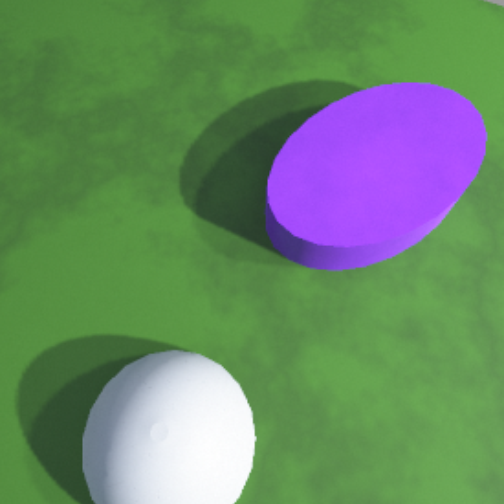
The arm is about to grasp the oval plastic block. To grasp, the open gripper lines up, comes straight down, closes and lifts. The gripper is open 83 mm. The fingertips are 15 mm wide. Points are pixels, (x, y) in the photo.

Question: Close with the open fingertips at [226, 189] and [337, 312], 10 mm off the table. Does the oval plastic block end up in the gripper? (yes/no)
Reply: no
